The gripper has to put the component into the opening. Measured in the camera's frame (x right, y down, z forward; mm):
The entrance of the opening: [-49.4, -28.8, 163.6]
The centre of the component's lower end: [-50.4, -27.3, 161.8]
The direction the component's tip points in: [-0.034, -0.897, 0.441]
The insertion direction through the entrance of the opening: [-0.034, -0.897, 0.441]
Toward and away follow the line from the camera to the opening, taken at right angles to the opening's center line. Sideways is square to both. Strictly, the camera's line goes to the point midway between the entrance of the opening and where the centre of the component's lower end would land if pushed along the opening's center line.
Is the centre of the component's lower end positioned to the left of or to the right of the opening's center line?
left
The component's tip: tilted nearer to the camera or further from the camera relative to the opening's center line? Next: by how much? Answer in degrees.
0 deg
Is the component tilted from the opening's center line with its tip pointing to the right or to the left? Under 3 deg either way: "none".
none
